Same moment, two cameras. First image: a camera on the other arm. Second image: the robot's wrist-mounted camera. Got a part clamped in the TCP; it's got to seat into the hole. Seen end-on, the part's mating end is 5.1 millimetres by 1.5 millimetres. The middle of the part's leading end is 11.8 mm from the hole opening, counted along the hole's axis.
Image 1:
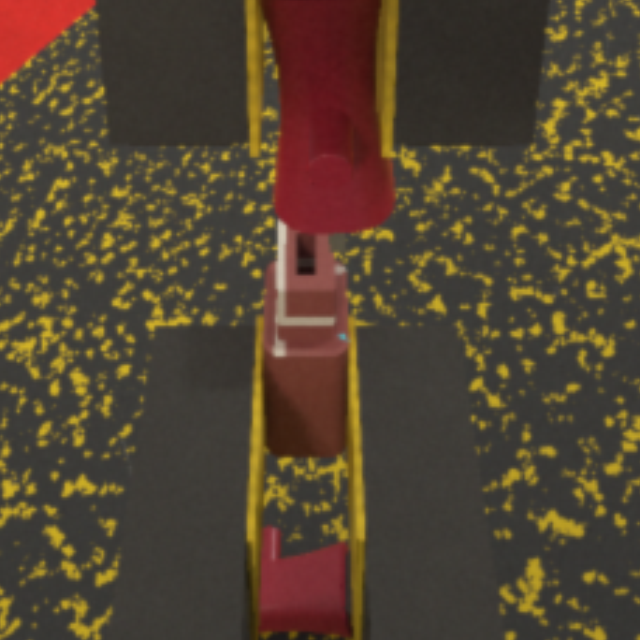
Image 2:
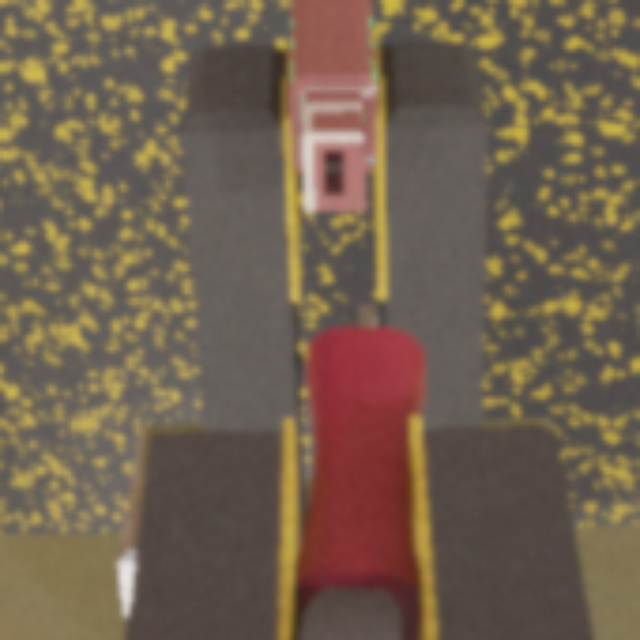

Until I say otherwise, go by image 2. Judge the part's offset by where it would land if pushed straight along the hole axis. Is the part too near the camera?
No

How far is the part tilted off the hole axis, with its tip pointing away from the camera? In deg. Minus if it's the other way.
-1

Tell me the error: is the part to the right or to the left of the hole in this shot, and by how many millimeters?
To the right, 3 millimeters

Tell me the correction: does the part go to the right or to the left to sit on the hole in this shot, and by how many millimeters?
To the left, 3 millimeters

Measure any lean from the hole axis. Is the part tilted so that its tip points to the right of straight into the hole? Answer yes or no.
yes

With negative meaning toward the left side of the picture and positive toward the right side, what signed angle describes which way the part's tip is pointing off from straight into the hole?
+3°

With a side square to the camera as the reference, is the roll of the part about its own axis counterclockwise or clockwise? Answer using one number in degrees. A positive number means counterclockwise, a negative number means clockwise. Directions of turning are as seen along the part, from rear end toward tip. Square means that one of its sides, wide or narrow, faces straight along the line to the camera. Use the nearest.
3
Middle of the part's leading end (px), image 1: (337, 232)
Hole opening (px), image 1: (305, 253)
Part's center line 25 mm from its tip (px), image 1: (322, 11)
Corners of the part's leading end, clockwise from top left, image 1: (328, 211), (344, 210), (346, 253), (329, 254)
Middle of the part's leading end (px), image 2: (368, 324)
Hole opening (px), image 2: (334, 173)
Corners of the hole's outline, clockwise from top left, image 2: (323, 150), (344, 149), (345, 195), (324, 195)
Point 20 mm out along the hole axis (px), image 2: (336, 320)
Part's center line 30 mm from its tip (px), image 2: (356, 616)
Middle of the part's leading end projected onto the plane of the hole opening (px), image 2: (364, 239)
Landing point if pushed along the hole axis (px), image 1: (335, 321)

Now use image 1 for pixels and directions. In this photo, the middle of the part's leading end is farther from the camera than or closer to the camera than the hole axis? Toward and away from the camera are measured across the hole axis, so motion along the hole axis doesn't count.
Closer

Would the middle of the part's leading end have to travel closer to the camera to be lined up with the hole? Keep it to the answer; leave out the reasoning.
No
